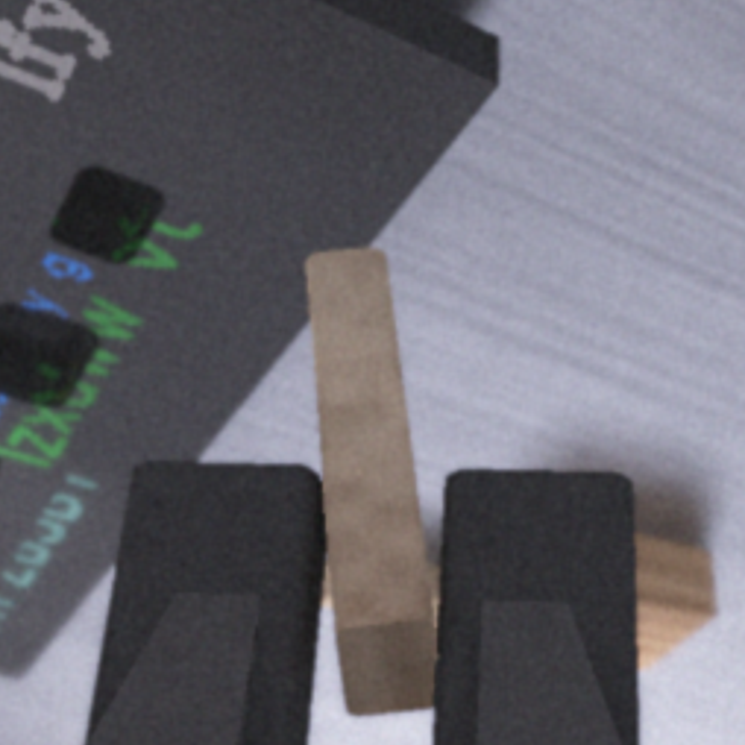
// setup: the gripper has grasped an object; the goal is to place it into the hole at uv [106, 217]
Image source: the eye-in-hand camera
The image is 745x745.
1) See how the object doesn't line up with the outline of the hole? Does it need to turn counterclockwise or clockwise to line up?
clockwise
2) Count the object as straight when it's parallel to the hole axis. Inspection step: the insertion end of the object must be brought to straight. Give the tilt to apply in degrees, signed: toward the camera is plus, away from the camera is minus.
12°
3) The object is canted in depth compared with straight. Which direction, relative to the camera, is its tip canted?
Away from the camera
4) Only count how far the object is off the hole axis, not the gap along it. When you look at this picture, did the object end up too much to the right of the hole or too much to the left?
right
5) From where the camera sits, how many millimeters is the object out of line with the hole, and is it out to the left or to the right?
17 mm, to the right
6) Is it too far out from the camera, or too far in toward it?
Too far in toward the camera, 7 mm.
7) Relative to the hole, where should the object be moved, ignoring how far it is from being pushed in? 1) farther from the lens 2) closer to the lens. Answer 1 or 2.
1
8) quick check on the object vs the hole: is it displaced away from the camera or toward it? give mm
toward the camera, 7 mm
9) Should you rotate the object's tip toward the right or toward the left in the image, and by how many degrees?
Toward the right, 5°
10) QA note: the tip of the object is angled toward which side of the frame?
Left
